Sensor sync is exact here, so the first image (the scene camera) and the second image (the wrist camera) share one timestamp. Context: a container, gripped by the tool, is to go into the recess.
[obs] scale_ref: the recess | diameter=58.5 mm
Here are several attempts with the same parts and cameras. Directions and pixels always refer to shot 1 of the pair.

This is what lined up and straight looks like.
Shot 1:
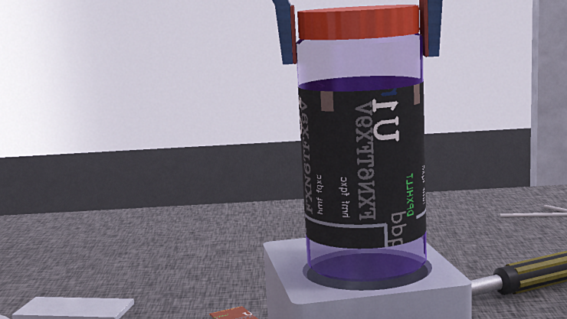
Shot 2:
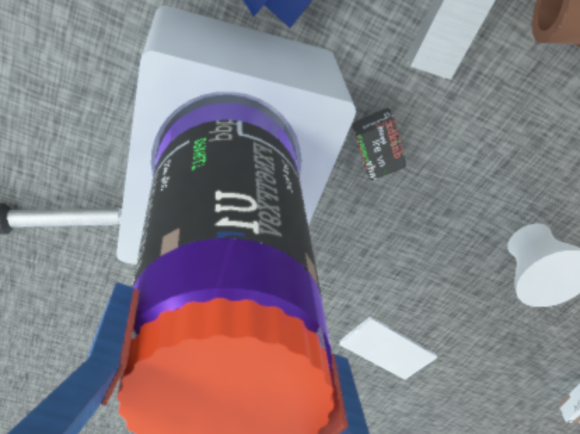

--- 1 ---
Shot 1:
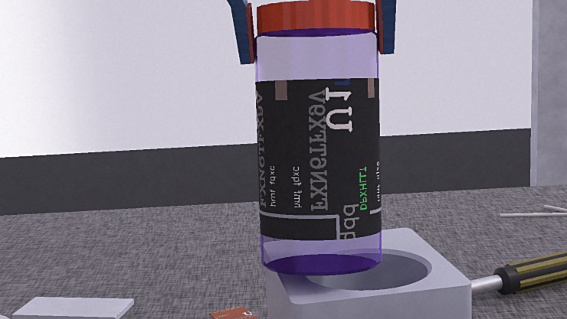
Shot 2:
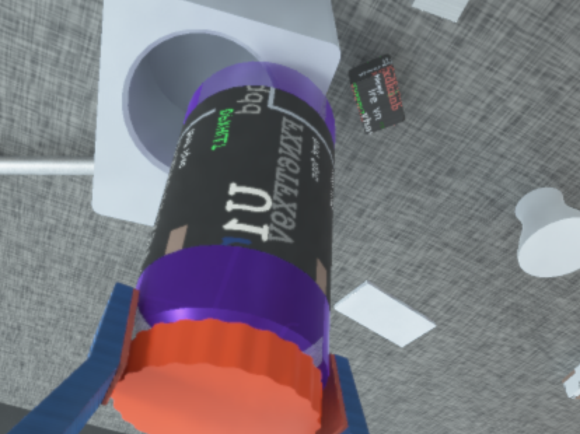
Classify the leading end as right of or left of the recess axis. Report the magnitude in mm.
left, 21.6 mm
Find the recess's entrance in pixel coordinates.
[366, 267]

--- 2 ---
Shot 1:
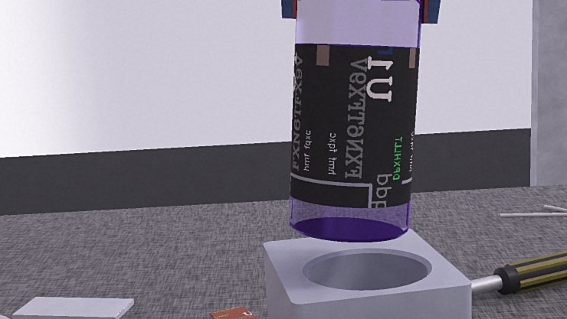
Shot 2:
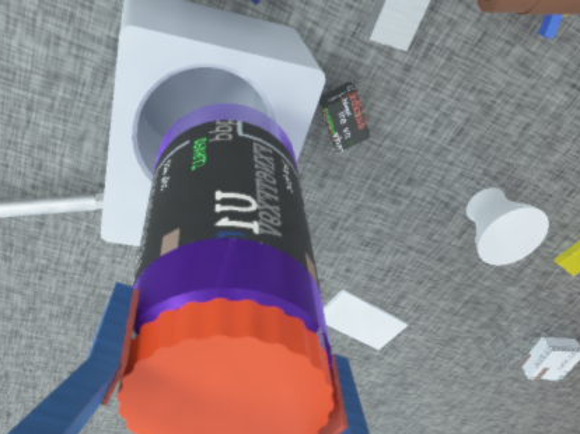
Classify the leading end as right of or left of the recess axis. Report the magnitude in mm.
left, 8.3 mm
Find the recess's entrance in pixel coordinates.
[366, 267]
